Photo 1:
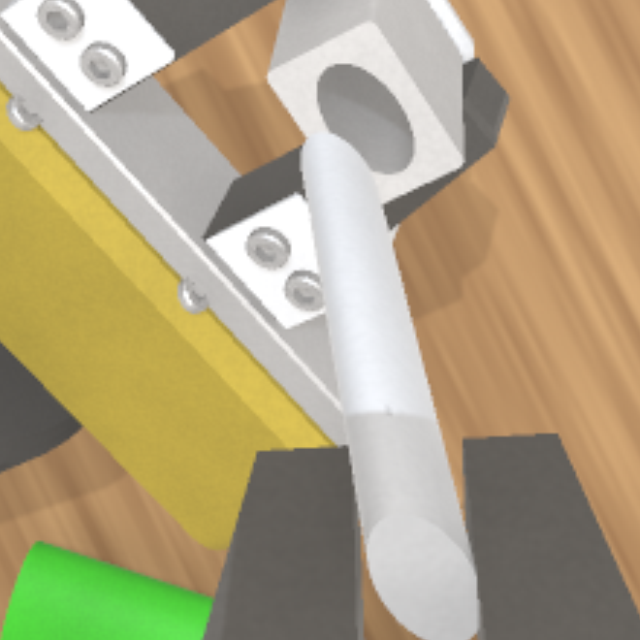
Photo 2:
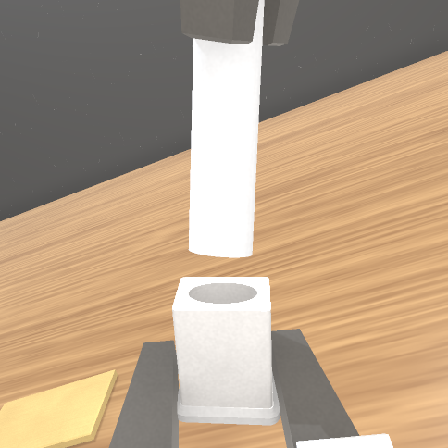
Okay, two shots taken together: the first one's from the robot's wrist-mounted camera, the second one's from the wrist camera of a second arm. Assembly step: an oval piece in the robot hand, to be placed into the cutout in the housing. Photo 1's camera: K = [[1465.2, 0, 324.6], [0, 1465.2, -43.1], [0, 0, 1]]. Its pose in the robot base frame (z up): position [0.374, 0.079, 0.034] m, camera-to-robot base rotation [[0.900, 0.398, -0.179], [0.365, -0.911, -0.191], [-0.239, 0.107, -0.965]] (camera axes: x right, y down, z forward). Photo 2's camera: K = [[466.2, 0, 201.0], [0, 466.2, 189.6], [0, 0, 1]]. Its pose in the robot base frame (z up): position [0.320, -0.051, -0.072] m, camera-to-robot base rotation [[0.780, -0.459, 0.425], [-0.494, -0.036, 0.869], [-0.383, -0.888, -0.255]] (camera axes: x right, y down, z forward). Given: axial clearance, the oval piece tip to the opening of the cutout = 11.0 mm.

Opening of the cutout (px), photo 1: (365, 119)
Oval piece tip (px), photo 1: (341, 183)
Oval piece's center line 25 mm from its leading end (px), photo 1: (372, 332)
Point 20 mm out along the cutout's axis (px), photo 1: (354, 223)
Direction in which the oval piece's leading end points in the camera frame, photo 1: [-0.10, -0.37, 0.92]
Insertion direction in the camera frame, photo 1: [0.08, -0.40, 0.92]
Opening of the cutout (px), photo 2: (222, 292)
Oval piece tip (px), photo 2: (220, 251)
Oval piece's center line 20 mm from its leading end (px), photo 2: (223, 154)
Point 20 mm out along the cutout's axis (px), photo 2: (217, 206)
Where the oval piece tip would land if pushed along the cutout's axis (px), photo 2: (222, 298)
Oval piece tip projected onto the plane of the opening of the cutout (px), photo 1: (348, 129)

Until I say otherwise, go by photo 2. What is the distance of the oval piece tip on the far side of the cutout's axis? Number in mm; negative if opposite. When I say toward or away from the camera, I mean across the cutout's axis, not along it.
-2.3

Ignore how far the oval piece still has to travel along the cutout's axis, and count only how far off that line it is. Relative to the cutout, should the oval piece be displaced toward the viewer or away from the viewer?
Away from the viewer

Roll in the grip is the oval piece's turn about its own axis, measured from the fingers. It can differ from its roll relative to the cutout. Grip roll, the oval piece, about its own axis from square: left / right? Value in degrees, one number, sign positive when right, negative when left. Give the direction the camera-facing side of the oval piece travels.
21

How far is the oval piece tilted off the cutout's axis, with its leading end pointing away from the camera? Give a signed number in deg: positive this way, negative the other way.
-9

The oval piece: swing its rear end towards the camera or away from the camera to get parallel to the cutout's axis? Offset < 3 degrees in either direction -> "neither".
Towards

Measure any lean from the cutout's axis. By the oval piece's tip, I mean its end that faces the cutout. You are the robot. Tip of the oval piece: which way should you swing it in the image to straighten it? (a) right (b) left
a

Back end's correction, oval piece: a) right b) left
b

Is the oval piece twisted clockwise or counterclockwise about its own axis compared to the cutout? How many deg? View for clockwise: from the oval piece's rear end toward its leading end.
6 degrees clockwise

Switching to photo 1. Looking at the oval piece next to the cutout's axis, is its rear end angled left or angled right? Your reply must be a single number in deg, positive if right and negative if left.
10

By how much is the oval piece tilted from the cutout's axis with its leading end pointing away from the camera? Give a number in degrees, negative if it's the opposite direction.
3

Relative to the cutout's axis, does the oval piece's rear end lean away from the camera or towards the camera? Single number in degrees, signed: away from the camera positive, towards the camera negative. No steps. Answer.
-3
